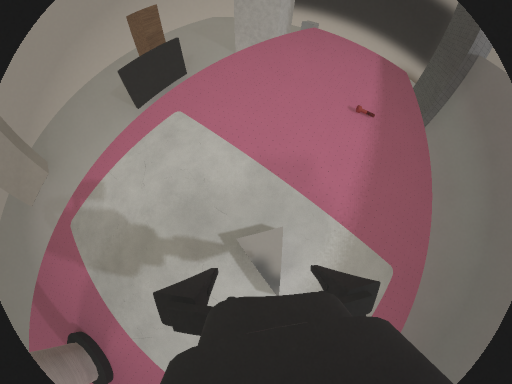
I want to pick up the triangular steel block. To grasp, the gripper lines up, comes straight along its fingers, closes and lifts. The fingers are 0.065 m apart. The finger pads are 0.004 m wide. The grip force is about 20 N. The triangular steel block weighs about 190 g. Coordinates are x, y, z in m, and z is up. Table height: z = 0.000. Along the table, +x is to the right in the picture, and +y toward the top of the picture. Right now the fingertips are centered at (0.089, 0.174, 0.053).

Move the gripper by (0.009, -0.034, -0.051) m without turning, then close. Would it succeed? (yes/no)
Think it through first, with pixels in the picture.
Open fingertips: (236, 302) and (303, 298)
Their height above the table: 0.002 m
Way in: clear.
Between the pads: nothing. They close 0.005 m to the side of it.
Answer: no

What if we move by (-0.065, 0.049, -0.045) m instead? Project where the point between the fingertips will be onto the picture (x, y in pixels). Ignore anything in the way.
(197, 218)

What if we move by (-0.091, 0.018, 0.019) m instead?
(135, 233)
